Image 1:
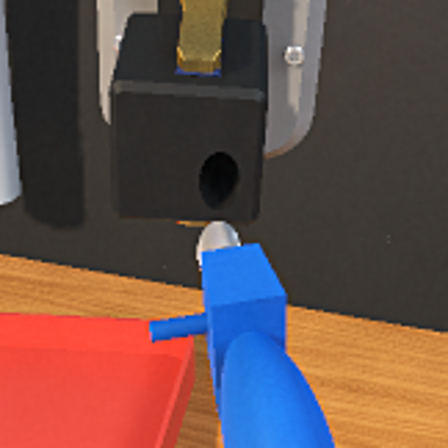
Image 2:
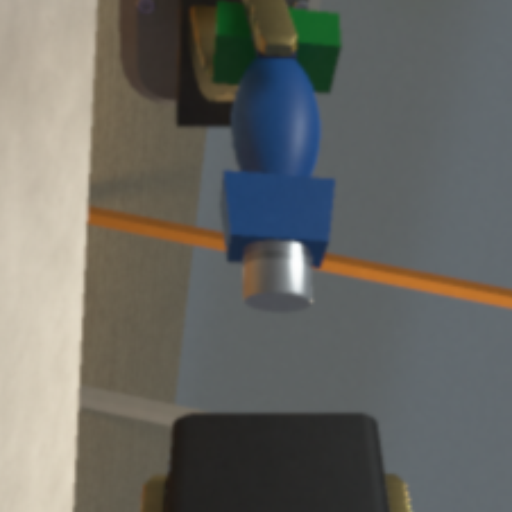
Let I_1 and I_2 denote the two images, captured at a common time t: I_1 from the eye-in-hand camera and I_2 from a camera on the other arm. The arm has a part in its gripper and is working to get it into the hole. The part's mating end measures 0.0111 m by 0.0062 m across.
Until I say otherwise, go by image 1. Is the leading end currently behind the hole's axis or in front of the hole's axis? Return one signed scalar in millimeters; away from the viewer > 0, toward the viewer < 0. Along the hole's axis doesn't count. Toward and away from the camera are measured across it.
-5
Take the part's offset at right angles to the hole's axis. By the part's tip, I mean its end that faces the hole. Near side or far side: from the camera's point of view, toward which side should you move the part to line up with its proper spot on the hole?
Far side
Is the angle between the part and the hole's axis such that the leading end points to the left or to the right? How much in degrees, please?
12 degrees left
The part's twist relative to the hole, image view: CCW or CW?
CCW
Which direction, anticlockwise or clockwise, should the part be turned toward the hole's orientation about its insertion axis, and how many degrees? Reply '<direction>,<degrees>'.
clockwise,5
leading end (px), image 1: (218, 250)
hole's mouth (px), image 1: (219, 181)
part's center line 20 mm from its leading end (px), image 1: (246, 344)
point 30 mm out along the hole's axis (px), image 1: (212, 298)
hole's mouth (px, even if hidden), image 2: (245, 438)
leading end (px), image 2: (277, 302)
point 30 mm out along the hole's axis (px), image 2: (245, 284)
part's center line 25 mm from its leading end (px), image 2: (276, 181)
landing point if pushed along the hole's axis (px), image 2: (283, 436)
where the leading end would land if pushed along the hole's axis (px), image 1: (224, 156)
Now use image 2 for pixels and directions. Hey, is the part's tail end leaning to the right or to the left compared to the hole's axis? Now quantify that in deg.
1 degree right
